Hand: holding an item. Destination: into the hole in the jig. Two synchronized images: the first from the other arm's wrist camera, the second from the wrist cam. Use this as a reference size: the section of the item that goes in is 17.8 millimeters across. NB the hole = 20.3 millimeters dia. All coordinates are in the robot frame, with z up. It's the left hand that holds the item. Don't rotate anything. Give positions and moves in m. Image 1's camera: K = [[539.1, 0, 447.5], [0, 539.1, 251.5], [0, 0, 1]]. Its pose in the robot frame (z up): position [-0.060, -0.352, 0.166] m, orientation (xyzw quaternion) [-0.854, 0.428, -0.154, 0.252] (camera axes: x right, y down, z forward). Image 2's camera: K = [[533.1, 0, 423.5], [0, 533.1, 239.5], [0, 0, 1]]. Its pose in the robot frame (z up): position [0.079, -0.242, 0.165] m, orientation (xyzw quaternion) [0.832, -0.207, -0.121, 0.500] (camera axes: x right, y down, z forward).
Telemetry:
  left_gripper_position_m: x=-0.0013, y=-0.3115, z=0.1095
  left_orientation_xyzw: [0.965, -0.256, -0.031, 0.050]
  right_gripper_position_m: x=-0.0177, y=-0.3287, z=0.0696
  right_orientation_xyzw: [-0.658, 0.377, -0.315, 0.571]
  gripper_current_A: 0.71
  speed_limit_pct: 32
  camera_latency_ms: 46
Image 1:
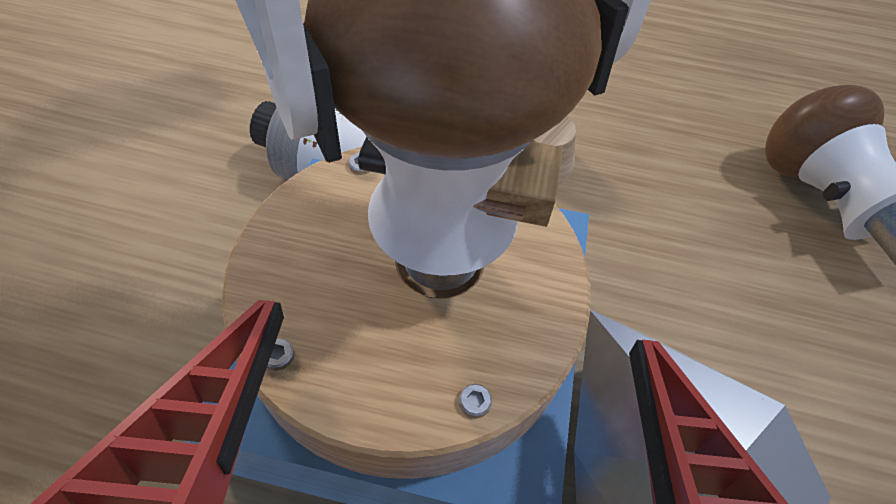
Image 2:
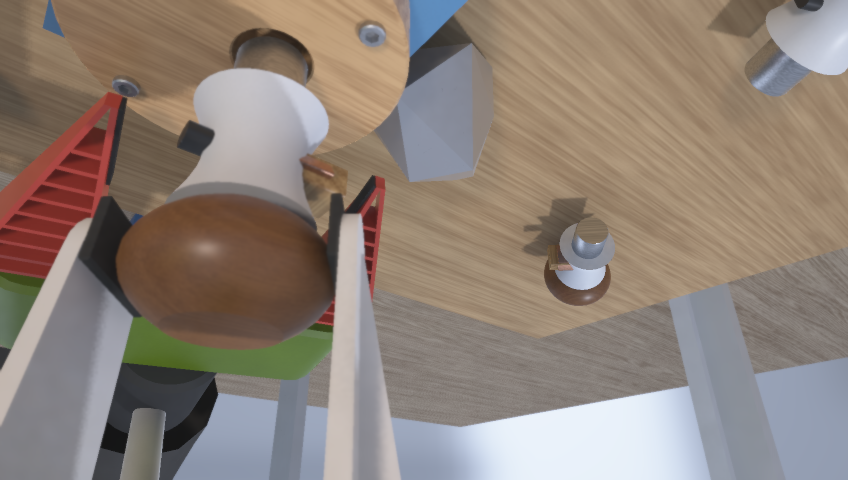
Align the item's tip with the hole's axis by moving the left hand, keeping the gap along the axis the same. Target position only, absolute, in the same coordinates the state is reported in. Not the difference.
x=-0.0014, y=-0.3113, z=0.1095
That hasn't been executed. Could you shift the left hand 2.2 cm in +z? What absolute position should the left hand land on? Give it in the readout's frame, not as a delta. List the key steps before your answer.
Now at x=-0.0013, y=-0.3115, z=0.1095
Move by x=0.0000, y=0.0000, z=0.0220
x: -0.0013 + 0.0000 = -0.0013
y: -0.3115 + 0.0000 = -0.3115
z: 0.1095 + 0.0220 = 0.1315
Final answer: x=-0.0013, y=-0.3115, z=0.1315
